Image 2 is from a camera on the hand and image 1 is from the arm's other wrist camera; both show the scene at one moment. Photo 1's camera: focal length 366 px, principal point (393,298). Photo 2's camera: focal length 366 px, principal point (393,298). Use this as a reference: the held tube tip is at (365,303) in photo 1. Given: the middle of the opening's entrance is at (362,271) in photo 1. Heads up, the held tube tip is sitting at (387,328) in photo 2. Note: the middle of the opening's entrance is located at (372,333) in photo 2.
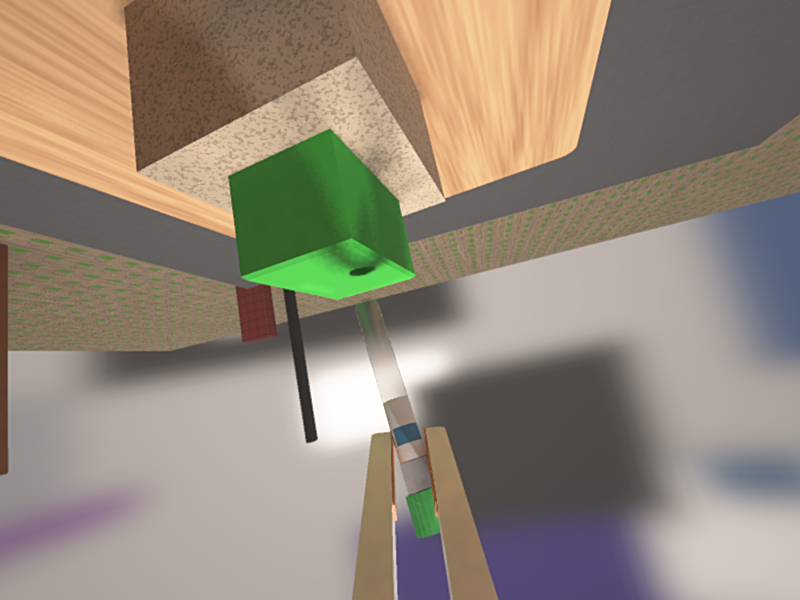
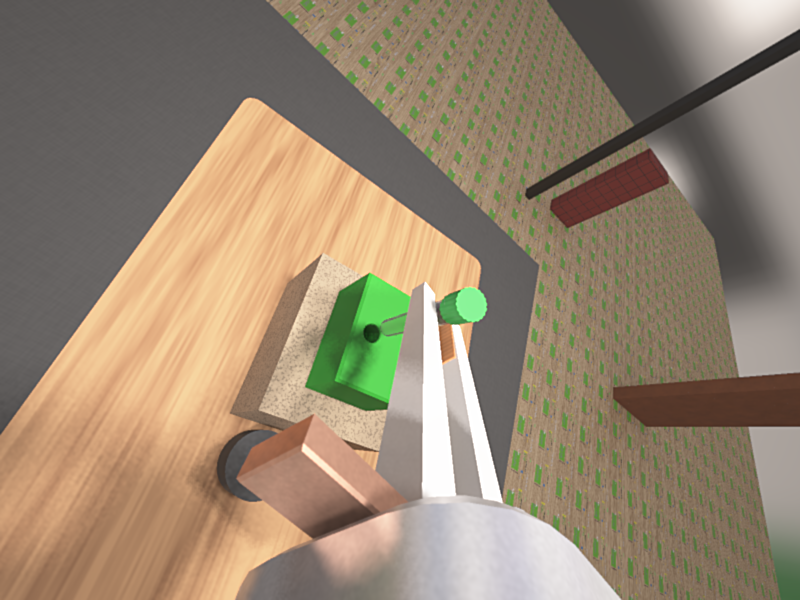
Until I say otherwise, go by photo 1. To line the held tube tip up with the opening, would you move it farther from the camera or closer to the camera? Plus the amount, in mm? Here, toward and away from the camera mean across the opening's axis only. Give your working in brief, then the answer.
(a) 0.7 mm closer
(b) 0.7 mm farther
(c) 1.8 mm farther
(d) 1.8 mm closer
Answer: Photo 1: tip at (365,303), opening at (362,271)
Photo 2: tip at (387,328), opening at (372,333)
Let g be the gap along the axis, d the offset away from photo 1's camera, and s the offset to the right in photo 1
s ≈ -1.2 mm
In photo 1 it looks 13.4 mm out along the axis: 0.96 g + 0.27 d = 13.4
In photo 2 it looks 9.3 mm out along the axis: 0.56 g + 0.75 d - 0.35 s = 9.3
Solving: g = 13.5 mm, d = 1.8 mm
=> d

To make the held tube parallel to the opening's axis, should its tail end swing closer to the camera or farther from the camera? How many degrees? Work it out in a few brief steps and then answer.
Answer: If it were straight, the held tube would be seen about 79° from end-on
It's seen about 64° from end-on
Its tail end leans 79 - 64 = 15° closer to the camera, so its tip points farther from the camera
=> Farther, 15°

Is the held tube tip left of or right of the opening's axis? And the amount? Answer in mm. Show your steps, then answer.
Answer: Tip at (365,303), opening at (362,271)
Gap along the axis ≈ 13.4 mm
Pushed straight in, it lands at (359,273)
Its miss has a component of 2.9 px left
Scale that way ≈ 2.37 px/mm
Offset = 2.9 / 2.37 = 1.2 mm
=> Left, 1.2 mm

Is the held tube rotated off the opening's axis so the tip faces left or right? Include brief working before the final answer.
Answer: Tip at (365,303)
50 mm back along its center line: (402,422)
If it were straight, that would be at (389,426)
The difference has a component of 12.7 px right
At about 2.66 px/mm, that's 12.7 / 2.66 = 4.8 mm
Its tail end leans asin(4.8 / 50) = 6° that way, so its tip points left
=> Left
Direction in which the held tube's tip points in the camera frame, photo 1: [-0.29, -0.85, 0.43]
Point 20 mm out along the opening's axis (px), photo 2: (391,326)
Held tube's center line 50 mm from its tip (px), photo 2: (427,316)
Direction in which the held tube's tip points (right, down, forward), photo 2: [-0.36, 0.17, 0.92]
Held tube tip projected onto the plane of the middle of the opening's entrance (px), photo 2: (374,332)
